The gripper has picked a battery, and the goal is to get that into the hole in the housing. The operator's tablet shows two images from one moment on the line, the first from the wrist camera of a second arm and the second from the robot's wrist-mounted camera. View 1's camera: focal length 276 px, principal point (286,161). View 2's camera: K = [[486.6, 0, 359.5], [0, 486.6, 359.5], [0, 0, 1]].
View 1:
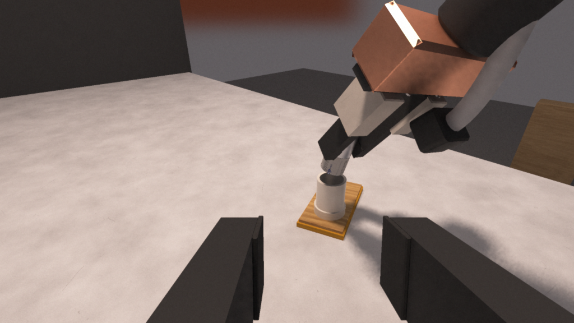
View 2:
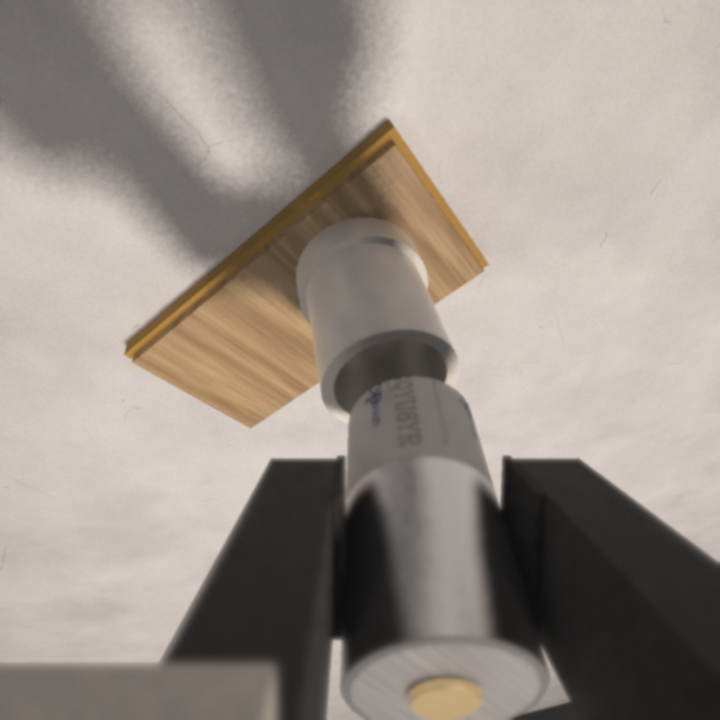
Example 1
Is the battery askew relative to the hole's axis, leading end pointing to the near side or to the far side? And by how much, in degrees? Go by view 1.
far side, 2.5 degrees
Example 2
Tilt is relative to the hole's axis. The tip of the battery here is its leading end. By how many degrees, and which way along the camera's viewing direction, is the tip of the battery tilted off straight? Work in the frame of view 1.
2.5° away from the camera
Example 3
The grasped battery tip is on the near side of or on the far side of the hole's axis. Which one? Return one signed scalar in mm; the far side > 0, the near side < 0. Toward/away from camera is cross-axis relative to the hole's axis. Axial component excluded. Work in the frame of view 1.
-1
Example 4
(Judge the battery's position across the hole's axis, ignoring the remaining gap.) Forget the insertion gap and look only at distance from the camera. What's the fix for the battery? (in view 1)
Move it away from the camera.
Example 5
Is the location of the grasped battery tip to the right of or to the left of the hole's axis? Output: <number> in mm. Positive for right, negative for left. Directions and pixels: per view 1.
0
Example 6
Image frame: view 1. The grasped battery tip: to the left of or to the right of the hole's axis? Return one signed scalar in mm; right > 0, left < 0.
0
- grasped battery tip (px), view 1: (332,168)
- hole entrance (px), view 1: (331,178)
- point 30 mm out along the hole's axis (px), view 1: (333,154)
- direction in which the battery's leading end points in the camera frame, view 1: [-0.23, 0.82, 0.53]
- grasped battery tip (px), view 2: (409,425)
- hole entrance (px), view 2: (391,383)
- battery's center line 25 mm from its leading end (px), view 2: (422,525)
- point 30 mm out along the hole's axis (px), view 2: (425,499)
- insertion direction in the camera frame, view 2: [-0.17, -0.69, 0.70]
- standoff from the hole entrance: 13 mm
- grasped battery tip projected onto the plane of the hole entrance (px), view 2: (396,380)
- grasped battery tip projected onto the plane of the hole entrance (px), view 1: (331,178)
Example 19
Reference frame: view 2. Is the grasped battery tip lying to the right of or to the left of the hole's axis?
right
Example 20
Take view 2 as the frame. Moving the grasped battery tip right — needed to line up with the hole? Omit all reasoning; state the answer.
no
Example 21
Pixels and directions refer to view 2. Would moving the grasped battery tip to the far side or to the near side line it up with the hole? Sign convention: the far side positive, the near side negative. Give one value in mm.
0
